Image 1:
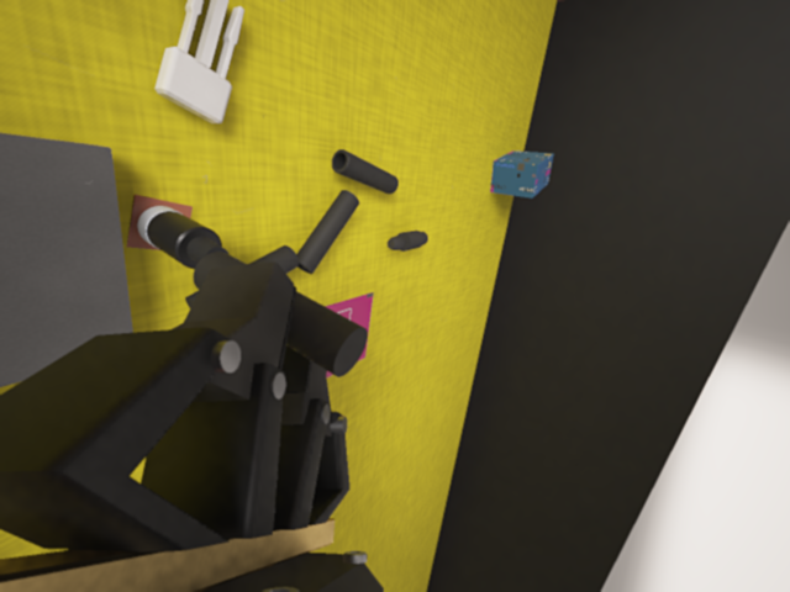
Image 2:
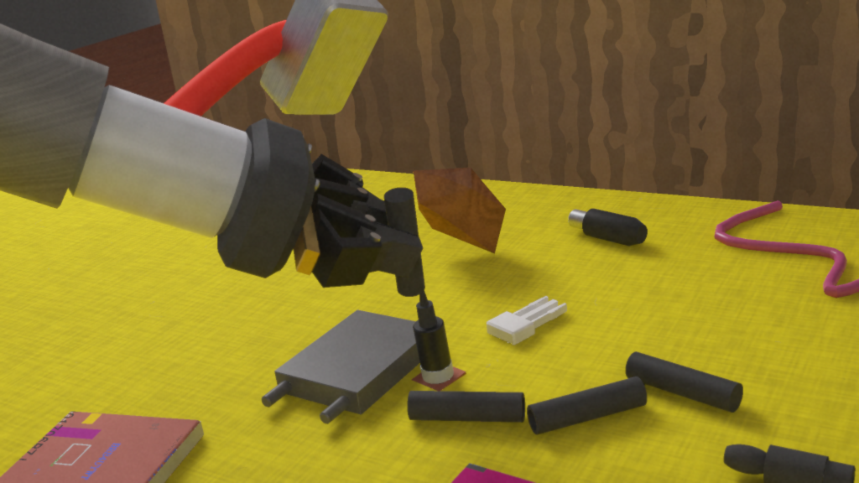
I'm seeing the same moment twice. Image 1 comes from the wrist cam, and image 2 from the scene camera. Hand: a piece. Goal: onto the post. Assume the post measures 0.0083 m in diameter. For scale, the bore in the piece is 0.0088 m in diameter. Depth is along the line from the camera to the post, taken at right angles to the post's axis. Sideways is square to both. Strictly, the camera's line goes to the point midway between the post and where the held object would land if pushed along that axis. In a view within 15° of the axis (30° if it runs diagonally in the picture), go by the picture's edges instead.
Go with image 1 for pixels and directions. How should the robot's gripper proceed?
Swing the piece's rear end 8° to the near side, pivoting on its leading end. Shift the piece 3.7 mm toward the top of the picture and 3.3 mm to the far side. Then push it straight on.
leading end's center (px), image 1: x=214, y=272
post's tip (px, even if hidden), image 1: x=229, y=265
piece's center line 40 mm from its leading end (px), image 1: x=322, y=335
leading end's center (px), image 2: x=411, y=288
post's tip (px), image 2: x=421, y=291
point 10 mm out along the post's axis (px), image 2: x=418, y=271
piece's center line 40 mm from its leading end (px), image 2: x=401, y=212
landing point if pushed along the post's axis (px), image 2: x=411, y=290
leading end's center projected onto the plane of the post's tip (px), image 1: x=212, y=271
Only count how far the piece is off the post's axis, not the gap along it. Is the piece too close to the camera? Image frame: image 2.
No.
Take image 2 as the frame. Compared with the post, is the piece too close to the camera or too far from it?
Too far
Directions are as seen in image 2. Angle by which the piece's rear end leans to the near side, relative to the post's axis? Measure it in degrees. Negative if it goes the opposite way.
+8
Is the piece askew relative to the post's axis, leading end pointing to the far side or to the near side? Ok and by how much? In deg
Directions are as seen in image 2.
far side, 8°
